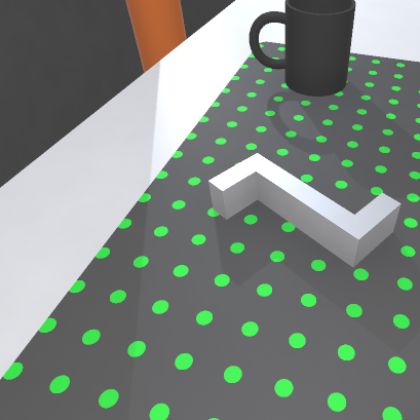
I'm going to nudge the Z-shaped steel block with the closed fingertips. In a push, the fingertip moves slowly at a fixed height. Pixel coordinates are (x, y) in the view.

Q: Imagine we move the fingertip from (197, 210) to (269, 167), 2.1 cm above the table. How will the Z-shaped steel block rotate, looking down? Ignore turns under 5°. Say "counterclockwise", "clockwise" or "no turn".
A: clockwise
